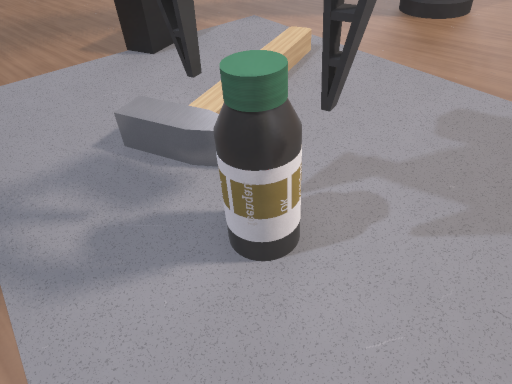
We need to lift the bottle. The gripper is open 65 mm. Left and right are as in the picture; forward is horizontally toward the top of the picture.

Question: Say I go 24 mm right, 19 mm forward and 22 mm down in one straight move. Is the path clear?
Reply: Yes
